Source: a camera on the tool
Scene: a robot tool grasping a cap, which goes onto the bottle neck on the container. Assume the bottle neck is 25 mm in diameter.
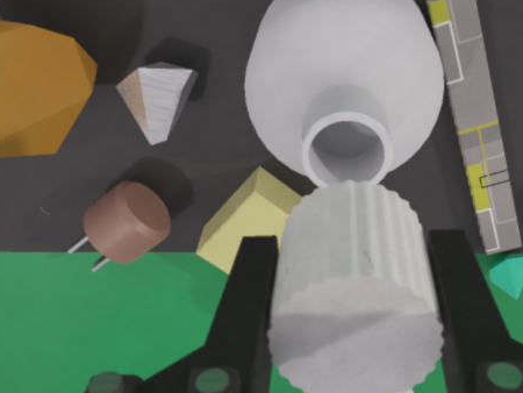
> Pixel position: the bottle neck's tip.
[346, 155]
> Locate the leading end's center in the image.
[351, 242]
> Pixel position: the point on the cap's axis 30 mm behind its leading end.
[355, 341]
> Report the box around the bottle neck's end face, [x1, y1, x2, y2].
[301, 114, 390, 193]
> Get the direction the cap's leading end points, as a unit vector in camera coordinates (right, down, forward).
[0.03, -0.56, 0.83]
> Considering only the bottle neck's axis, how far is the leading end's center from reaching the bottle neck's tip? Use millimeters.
40.9 mm
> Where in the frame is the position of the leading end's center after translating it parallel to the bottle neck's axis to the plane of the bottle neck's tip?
[347, 152]
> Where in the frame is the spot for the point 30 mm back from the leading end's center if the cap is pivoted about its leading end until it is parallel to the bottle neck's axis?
[356, 345]
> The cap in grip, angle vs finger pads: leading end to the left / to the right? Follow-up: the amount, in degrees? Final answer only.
0°
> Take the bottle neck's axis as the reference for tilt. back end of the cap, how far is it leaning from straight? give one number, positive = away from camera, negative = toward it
-2°
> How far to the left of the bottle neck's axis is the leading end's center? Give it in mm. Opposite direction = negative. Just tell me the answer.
-0.4
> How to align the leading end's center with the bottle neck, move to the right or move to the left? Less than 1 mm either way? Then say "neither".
neither
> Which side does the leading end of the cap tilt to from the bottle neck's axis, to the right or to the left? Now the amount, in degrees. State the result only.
0°
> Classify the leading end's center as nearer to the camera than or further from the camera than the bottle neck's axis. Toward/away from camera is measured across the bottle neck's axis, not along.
nearer
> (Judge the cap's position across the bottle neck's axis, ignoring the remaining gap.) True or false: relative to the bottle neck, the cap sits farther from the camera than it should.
False
